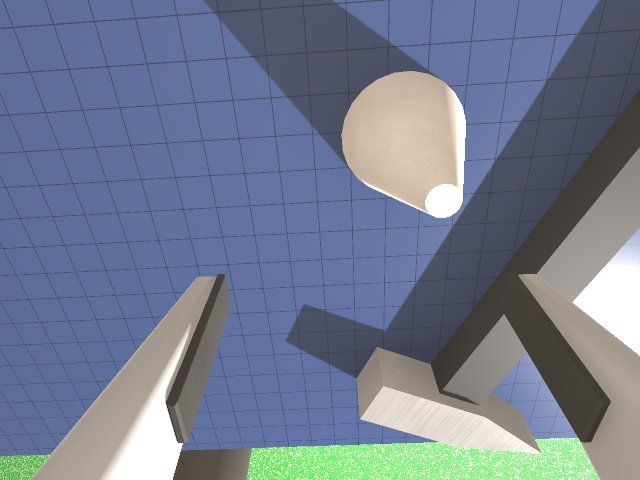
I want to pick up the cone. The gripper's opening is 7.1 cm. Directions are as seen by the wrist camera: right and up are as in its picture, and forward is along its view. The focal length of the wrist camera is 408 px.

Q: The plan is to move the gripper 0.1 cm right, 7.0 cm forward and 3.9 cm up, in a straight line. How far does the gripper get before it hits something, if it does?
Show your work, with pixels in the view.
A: Path of the gripper's tip: (365, 289) to (348, 179)
Height above the table: 9.1 cm to 1.2 cm
After 5.5 cm, a finger hits the cone at (449, 189).
Answer: About 5.5 cm

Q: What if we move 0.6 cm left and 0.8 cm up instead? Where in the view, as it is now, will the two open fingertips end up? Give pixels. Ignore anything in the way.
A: (207, 260) and (481, 258)

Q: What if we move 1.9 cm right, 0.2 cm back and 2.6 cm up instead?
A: (299, 189) and (580, 186)
